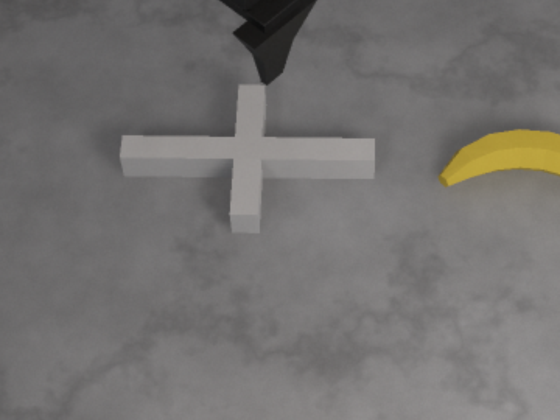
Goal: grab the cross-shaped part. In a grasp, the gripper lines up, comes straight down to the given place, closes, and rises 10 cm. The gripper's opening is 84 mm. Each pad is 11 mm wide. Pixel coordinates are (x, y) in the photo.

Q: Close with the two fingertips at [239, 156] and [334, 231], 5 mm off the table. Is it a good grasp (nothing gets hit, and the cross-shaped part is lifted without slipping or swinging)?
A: No
